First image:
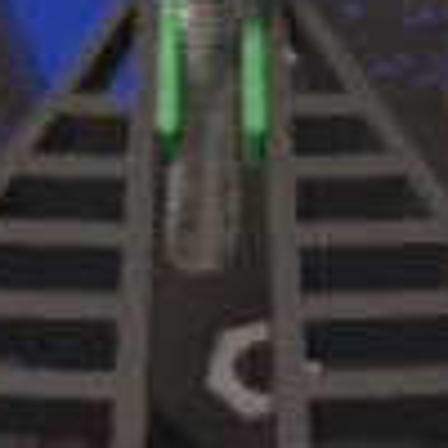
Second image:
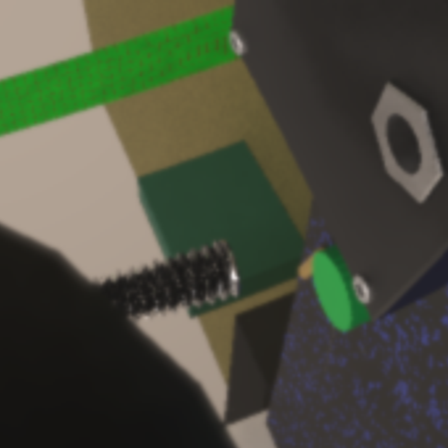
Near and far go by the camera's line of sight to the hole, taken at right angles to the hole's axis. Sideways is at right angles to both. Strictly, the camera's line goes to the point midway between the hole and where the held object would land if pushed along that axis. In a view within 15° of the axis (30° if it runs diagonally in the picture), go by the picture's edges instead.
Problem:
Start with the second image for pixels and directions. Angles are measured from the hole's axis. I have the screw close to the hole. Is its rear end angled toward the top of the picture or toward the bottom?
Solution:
Top
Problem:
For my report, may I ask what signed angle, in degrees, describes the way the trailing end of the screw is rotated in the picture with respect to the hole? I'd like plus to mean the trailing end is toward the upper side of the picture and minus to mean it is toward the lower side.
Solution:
+3.5°
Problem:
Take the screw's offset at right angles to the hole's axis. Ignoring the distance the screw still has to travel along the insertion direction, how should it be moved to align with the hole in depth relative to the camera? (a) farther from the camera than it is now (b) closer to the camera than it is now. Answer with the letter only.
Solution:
b
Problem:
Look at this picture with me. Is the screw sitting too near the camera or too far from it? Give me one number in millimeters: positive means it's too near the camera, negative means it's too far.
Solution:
-7 mm
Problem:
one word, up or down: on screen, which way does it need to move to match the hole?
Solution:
up
